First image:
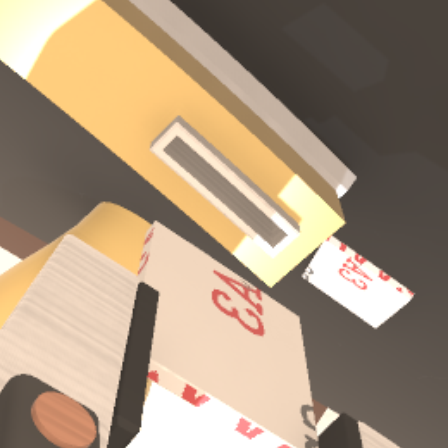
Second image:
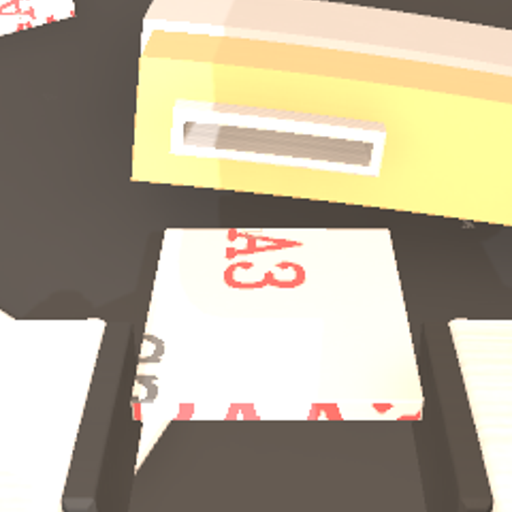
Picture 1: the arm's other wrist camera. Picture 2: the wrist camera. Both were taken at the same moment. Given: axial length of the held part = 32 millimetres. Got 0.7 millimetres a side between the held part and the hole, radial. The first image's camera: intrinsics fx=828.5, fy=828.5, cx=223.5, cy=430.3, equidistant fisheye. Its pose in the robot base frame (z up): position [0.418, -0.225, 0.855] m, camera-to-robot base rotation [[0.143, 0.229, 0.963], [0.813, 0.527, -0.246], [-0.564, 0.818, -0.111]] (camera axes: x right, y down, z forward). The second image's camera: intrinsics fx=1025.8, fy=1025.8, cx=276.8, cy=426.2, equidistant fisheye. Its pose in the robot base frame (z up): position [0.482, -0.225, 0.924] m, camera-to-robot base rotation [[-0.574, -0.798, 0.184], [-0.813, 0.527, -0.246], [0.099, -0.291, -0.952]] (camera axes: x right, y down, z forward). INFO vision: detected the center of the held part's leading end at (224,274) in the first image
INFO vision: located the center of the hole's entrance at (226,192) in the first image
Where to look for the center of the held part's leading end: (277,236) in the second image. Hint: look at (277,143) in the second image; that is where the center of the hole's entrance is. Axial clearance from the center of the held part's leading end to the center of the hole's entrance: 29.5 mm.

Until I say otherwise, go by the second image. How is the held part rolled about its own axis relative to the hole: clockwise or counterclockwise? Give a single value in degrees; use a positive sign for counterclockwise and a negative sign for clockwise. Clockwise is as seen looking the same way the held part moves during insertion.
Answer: 7

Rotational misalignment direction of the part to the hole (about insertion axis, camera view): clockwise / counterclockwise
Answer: counterclockwise
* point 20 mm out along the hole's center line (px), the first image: (225,243)
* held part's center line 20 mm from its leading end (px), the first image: (225,353)
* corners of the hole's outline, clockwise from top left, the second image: (184,120), (373,142), (369,166), (181,145)
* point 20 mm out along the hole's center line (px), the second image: (278,202)
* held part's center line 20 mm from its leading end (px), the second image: (277,334)
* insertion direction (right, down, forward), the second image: [0.00, -0.59, 0.81]
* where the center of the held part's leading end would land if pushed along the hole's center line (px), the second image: (277,142)
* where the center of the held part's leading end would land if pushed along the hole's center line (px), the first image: (226,193)
